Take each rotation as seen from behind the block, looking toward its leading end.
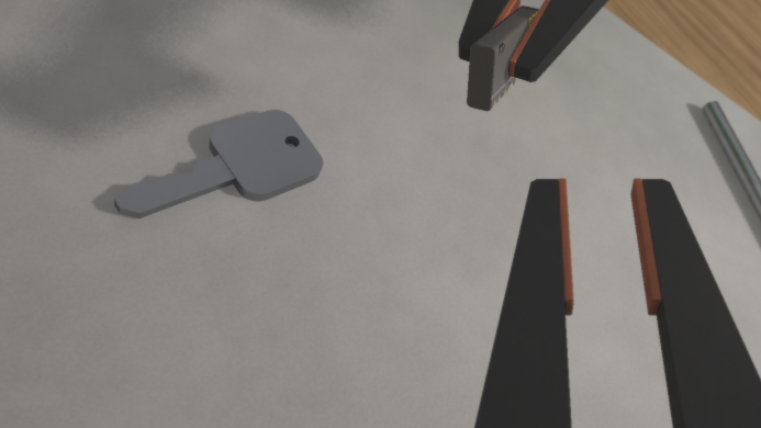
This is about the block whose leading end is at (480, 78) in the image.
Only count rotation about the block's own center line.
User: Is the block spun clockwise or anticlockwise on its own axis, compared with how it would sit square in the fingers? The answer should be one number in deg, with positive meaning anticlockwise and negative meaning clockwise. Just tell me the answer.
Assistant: -7
